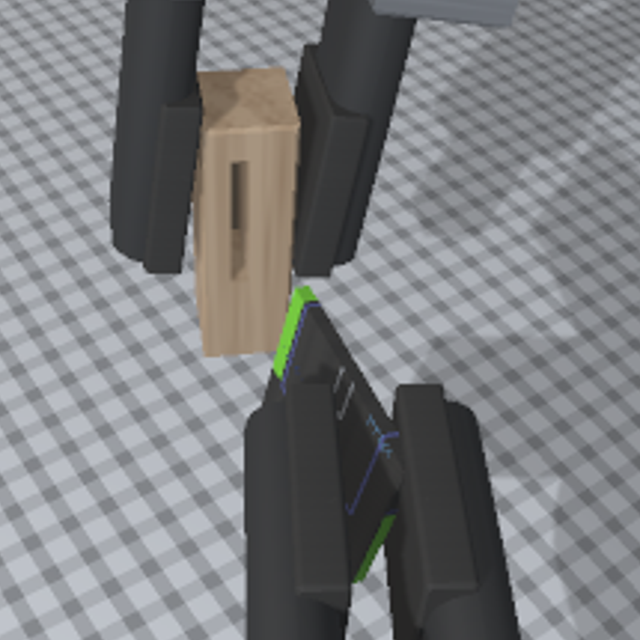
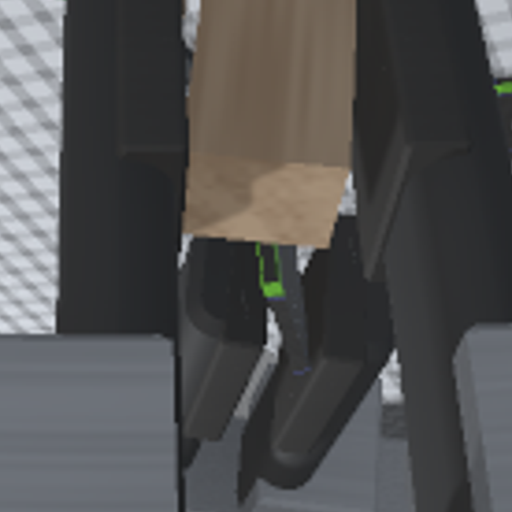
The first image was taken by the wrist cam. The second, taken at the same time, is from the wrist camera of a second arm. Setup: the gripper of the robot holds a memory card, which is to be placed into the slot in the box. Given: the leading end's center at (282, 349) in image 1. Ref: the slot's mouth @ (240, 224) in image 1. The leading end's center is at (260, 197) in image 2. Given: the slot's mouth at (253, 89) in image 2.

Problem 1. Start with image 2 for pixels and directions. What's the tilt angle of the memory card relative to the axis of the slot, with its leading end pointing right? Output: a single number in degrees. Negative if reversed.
-14.4

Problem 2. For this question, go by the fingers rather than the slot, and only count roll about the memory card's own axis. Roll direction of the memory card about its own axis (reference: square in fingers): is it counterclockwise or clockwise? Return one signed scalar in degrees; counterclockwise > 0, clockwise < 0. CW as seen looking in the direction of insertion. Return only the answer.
-10.9

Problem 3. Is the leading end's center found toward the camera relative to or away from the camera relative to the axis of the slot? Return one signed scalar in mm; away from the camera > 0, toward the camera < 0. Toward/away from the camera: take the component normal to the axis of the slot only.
2

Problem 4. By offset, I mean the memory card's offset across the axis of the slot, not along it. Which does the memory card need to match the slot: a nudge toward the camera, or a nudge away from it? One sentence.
It needs a nudge toward the camera.

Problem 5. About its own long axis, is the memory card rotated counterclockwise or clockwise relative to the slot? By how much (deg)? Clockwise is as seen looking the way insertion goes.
10.6° clockwise
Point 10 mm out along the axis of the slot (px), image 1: (248, 268)
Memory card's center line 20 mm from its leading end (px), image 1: (343, 457)
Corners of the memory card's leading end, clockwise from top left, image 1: (294, 286), (308, 284), (272, 405), (259, 408)
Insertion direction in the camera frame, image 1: [-0.12, -0.79, 0.60]
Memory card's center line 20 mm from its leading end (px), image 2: (284, 271)
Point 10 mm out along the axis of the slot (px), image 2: (245, 139)
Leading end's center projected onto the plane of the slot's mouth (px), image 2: (280, 80)
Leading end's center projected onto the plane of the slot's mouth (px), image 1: (258, 230)

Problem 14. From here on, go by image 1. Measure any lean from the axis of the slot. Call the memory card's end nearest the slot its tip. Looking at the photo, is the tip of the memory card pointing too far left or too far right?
It's pointing too far left.

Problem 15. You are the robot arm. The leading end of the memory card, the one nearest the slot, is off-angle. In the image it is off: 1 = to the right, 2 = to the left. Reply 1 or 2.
2
